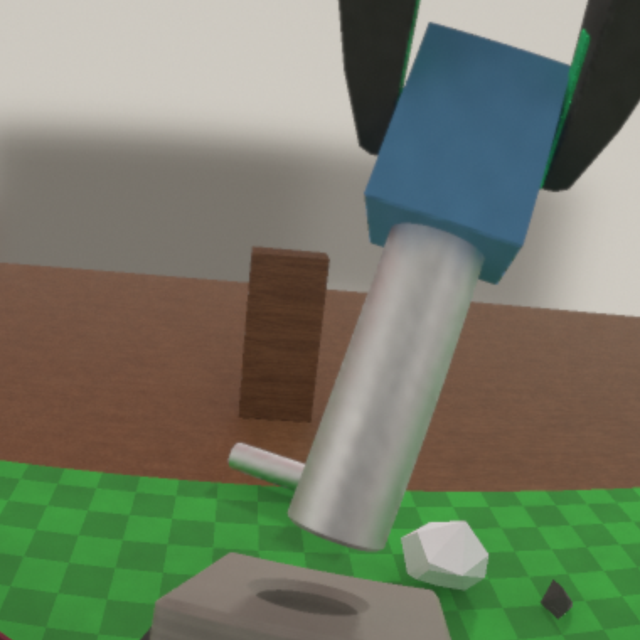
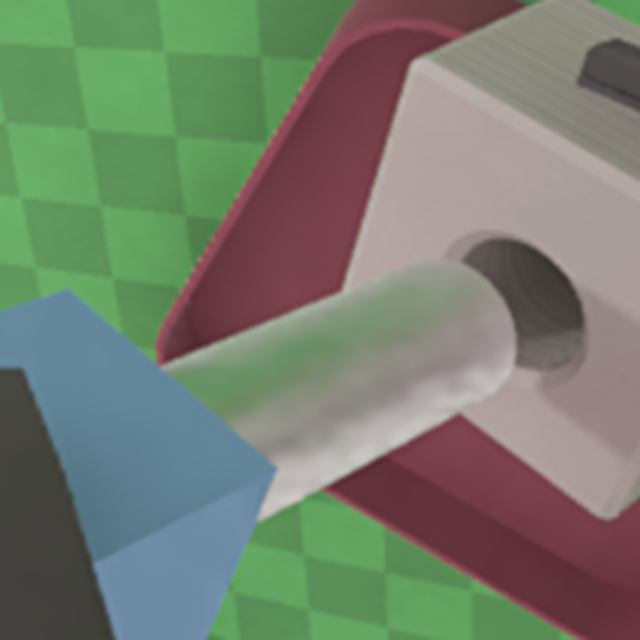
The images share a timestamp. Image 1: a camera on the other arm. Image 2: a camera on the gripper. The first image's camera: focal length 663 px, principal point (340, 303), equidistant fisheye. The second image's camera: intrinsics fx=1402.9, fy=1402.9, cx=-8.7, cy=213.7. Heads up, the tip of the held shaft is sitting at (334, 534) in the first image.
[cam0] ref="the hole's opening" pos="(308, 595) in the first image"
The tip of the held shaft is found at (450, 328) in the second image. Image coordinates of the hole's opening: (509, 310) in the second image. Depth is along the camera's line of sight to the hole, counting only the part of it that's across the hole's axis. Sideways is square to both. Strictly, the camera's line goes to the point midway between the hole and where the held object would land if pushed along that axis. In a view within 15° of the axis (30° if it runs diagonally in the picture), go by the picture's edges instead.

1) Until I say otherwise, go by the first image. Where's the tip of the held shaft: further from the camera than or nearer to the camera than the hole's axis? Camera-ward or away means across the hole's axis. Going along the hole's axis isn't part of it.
further
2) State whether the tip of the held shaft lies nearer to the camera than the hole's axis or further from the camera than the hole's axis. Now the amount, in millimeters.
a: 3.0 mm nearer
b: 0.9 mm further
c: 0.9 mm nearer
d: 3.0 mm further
b
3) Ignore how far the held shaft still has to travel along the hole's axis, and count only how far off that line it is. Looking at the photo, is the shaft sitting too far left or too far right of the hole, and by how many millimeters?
Too far right, 2.7 mm
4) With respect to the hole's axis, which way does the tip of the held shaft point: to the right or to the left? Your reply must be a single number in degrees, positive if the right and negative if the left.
-10
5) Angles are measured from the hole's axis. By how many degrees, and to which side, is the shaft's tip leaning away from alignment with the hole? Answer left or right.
10 degrees, left
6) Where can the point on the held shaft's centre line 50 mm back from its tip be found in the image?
(421, 292)
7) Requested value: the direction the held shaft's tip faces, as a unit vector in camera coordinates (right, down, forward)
[-0.34, 0.93, -0.17]
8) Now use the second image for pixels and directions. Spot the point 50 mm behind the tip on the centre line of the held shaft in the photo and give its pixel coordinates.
(197, 449)
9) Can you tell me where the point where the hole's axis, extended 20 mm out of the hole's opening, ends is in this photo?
(418, 369)
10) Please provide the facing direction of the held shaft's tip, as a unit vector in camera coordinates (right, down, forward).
[0.76, -0.22, 0.61]
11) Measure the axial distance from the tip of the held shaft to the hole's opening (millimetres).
12.9 mm
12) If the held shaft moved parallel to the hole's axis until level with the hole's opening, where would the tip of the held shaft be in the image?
(508, 291)
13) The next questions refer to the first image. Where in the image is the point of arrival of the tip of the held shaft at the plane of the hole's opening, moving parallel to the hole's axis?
(322, 597)
